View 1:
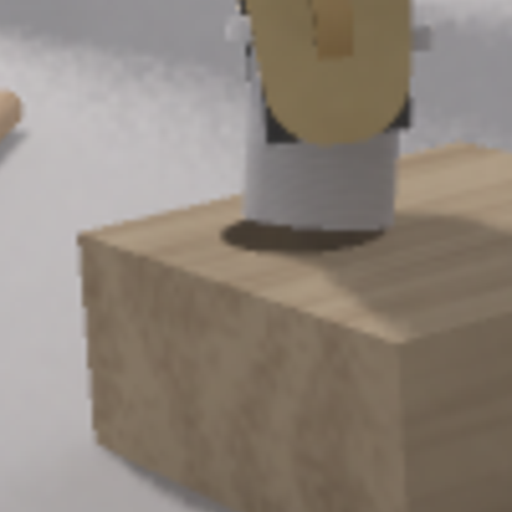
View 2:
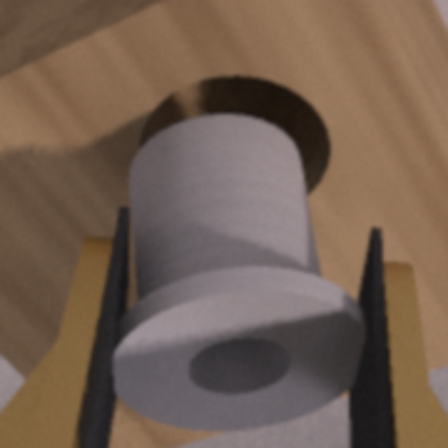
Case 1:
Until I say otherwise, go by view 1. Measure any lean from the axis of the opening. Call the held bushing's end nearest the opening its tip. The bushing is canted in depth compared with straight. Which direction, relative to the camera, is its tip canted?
Toward the camera
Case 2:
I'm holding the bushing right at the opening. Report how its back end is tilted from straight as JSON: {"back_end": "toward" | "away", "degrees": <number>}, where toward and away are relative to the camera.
{"back_end": "away", "degrees": 8.2}
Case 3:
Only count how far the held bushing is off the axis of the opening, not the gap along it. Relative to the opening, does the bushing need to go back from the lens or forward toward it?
Back from the lens, 1.4 mm.
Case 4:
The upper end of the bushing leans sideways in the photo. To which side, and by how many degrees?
Right, 6.9°
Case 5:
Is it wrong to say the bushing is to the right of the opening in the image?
No
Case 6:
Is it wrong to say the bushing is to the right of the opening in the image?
No
